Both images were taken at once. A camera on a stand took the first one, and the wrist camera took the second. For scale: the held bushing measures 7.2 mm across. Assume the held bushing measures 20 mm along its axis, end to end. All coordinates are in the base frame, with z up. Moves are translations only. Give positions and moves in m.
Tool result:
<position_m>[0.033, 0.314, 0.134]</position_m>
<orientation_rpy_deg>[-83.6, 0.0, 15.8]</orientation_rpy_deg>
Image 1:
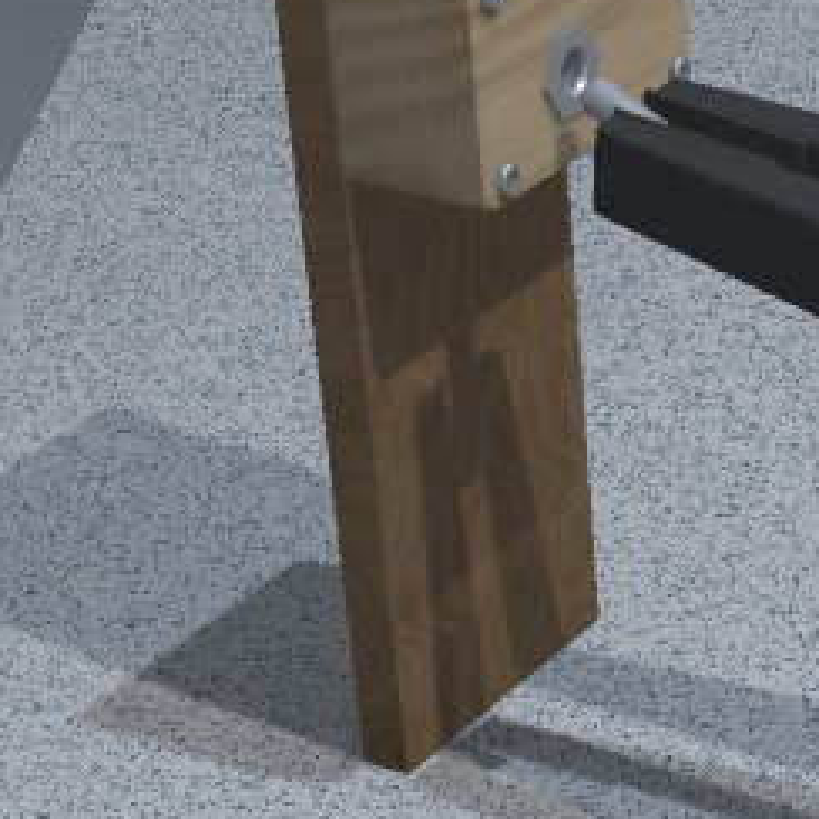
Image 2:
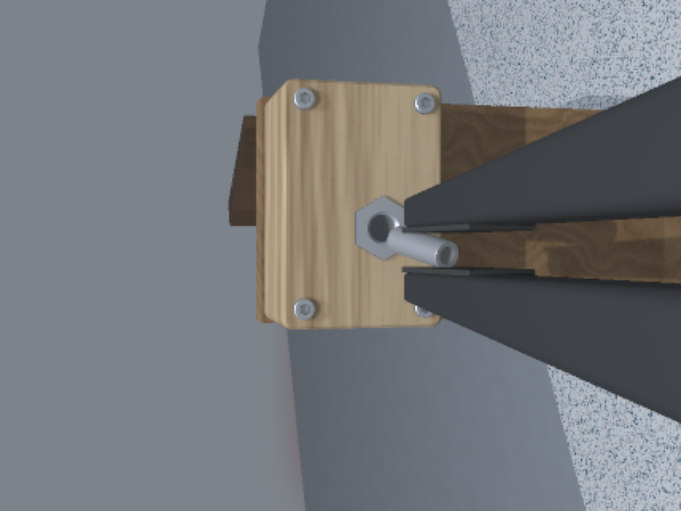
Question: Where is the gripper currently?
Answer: [0.033, 0.314, 0.134]
